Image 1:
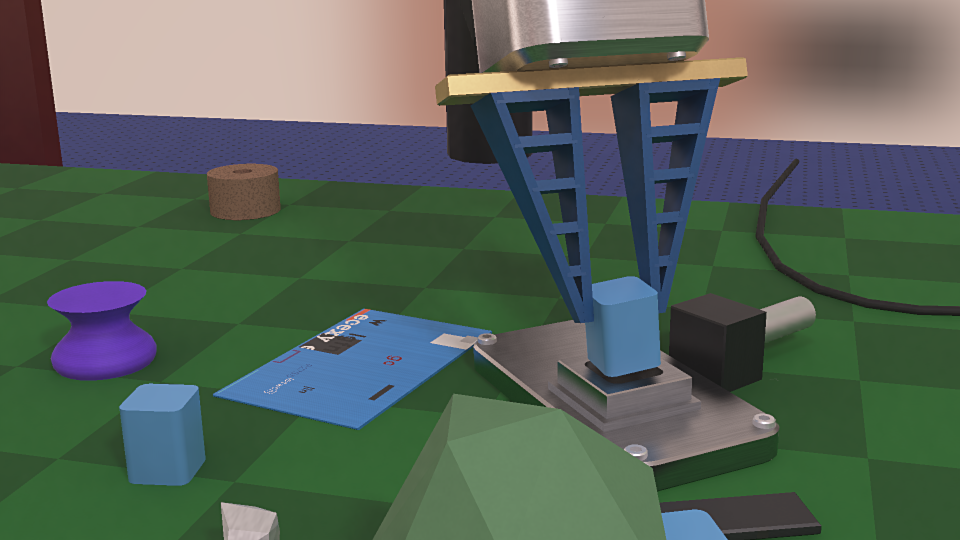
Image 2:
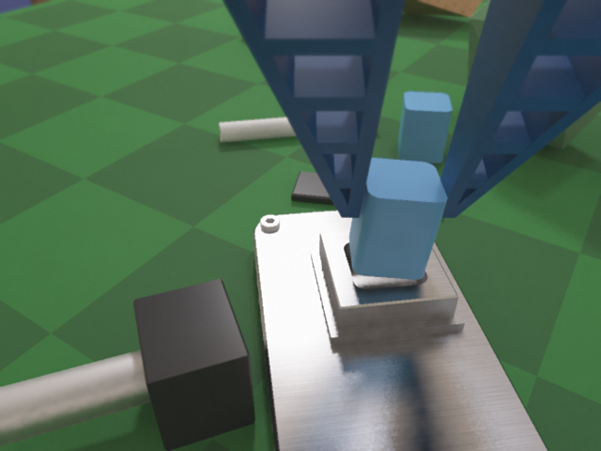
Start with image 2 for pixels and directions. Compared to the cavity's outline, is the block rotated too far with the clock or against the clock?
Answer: with
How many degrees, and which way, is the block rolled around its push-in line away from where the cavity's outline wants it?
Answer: 8° clockwise.
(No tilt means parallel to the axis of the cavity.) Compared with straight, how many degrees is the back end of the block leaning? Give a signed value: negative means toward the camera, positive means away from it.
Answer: +2°
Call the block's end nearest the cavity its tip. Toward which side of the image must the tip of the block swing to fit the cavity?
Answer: Right
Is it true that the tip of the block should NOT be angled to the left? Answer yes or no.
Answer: yes
